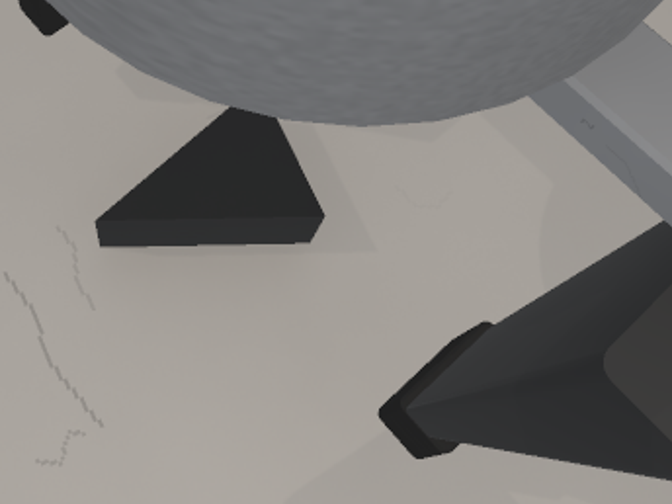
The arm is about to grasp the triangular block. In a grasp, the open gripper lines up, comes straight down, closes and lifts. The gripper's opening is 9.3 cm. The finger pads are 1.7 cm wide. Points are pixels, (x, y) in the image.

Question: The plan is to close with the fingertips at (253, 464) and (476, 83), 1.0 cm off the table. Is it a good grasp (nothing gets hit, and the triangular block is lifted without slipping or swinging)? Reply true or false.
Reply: false
